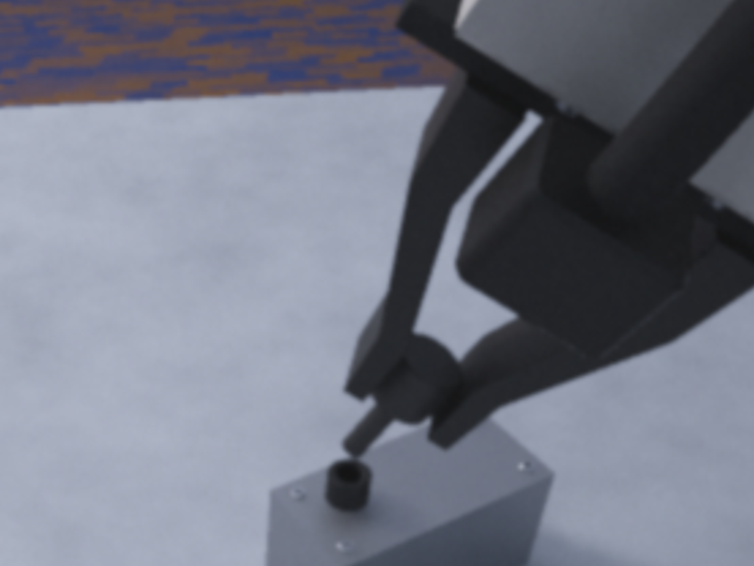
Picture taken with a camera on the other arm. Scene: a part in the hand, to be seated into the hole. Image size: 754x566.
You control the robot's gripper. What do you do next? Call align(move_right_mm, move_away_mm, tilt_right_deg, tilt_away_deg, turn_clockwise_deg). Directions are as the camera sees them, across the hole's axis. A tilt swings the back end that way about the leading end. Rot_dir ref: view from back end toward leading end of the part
align(0.2, 2.6, -27, 1, 0)

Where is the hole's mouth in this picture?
(349, 472)

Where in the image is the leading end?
(352, 448)

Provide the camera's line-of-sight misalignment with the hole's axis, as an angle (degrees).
47°

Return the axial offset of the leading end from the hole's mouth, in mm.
11.3 mm

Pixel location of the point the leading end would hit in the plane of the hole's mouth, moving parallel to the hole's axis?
(348, 479)

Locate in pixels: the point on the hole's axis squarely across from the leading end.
(353, 441)

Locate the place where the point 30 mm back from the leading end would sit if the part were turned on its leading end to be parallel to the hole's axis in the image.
(364, 357)
